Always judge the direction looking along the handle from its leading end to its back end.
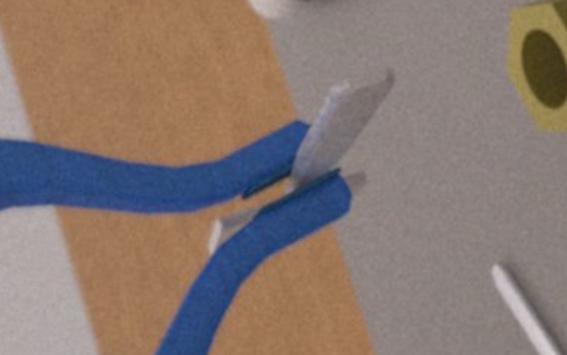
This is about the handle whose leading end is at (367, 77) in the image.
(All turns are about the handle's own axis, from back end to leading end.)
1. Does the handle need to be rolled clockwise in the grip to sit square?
No

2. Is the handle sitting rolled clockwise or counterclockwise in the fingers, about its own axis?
Clockwise
